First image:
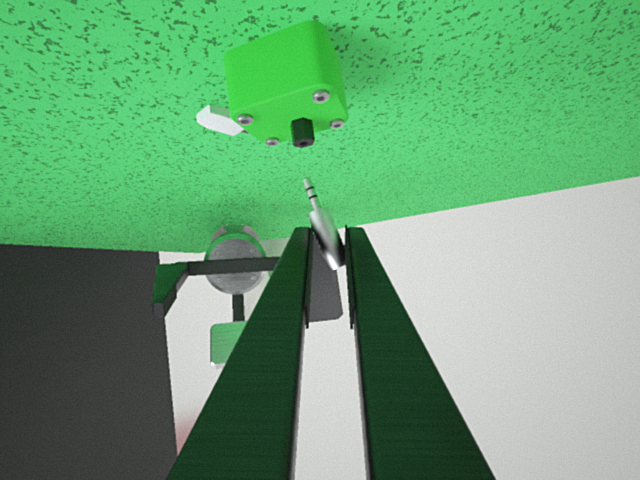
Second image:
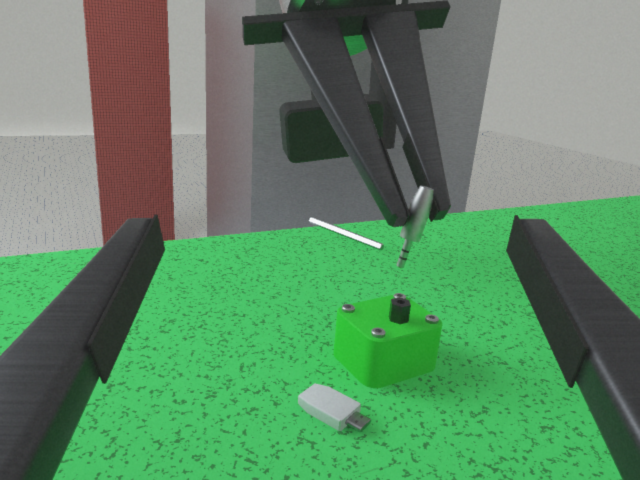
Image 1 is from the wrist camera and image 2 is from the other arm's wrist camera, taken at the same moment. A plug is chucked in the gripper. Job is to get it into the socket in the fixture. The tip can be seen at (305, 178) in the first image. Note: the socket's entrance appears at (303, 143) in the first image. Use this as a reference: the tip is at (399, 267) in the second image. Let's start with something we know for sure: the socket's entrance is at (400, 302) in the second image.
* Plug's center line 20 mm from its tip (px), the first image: (323, 225)
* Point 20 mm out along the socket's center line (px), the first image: (310, 191)
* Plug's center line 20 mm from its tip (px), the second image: (414, 225)
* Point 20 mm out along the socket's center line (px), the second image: (406, 260)
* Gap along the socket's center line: 15.5 mm
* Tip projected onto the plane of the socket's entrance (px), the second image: (395, 298)
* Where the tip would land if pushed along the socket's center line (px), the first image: (300, 140)
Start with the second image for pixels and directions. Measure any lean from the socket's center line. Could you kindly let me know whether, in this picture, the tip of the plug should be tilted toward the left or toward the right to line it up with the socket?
The tip should be tilted toward the right.
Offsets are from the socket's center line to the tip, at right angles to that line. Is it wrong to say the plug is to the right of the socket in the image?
Yes
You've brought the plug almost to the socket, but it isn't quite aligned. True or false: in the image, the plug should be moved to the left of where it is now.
False
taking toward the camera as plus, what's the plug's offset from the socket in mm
-2.5 mm
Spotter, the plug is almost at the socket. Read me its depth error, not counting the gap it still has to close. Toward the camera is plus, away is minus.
-2.5 mm
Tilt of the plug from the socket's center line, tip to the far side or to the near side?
Near side
